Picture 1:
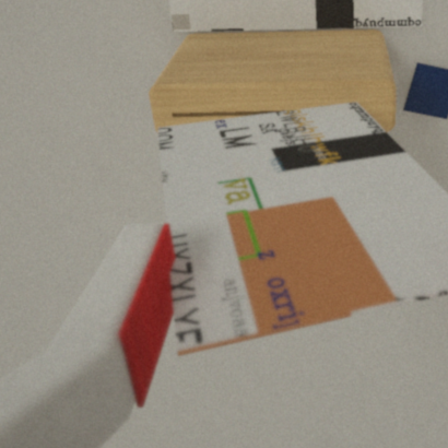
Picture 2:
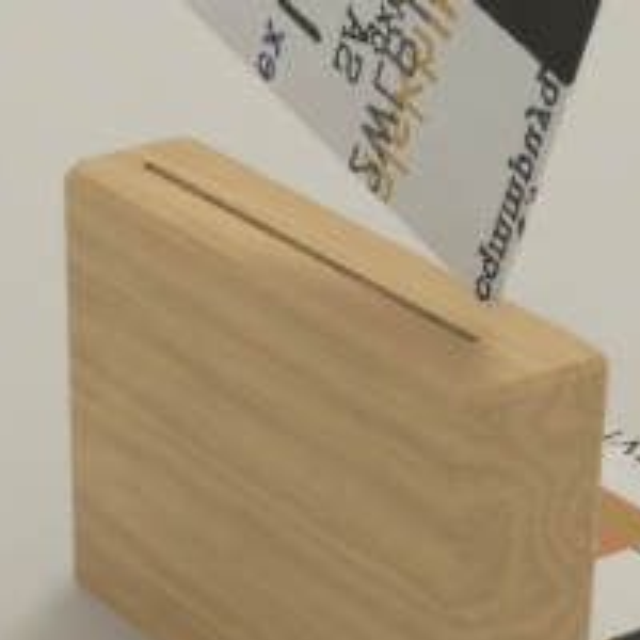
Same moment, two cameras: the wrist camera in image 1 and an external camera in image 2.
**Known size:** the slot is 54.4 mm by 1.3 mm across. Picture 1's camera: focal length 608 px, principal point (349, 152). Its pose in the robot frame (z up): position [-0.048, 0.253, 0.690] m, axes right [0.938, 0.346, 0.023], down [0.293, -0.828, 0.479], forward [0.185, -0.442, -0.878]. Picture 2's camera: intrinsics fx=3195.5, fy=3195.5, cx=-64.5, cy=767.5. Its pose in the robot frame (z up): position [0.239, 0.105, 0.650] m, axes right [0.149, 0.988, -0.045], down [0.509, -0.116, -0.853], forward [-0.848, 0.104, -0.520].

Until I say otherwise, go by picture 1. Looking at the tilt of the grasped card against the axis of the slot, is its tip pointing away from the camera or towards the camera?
away

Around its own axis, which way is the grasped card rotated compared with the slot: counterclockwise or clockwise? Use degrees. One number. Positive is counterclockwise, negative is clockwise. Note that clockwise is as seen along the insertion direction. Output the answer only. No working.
-0.3

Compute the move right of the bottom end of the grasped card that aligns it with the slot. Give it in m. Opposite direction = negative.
0.0015

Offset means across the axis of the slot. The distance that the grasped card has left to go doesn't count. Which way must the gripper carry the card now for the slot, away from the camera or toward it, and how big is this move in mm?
Away from the camera, 3.3 mm.

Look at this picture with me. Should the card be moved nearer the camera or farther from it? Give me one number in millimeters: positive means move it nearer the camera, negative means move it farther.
-3.3 mm

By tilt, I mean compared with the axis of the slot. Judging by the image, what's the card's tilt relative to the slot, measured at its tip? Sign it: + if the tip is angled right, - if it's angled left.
-14.6°

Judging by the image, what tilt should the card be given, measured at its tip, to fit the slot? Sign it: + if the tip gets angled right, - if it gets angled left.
14.6°
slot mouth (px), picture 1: (267, 113)
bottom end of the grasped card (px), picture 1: (261, 115)
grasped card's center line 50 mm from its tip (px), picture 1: (306, 200)
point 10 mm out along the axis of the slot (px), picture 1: (264, 128)
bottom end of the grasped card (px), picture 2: (329, 146)
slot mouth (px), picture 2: (299, 246)
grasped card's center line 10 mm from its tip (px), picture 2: (355, 55)
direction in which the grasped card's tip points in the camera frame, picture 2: [-0.16, 0.71, 0.68]
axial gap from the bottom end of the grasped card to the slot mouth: 0.0092 m
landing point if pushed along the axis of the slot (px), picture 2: (327, 237)
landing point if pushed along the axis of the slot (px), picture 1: (264, 101)

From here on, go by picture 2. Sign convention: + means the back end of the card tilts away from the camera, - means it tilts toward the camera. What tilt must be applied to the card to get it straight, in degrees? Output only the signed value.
+11.2

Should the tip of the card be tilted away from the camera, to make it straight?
No
